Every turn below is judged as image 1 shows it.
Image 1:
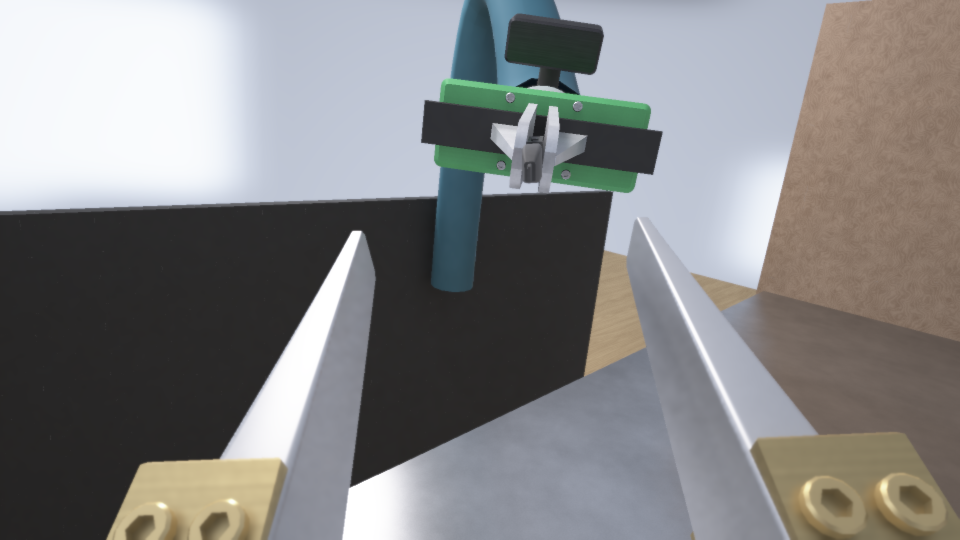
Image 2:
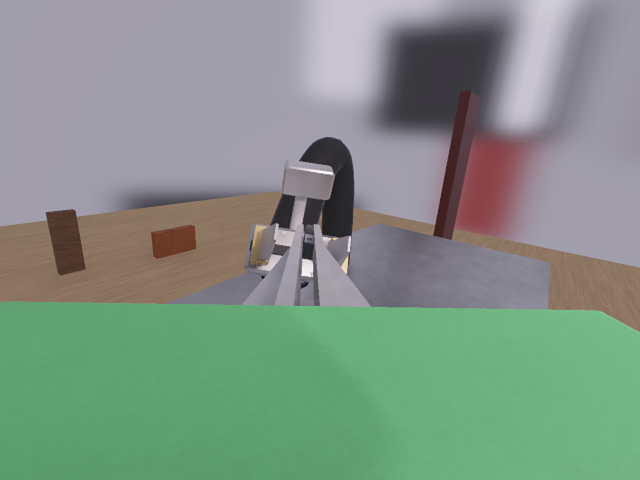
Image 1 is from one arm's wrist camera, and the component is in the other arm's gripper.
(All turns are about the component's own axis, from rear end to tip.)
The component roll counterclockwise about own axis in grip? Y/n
Yes

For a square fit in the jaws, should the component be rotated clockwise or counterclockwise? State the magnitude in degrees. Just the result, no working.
Clockwise, 10 degrees
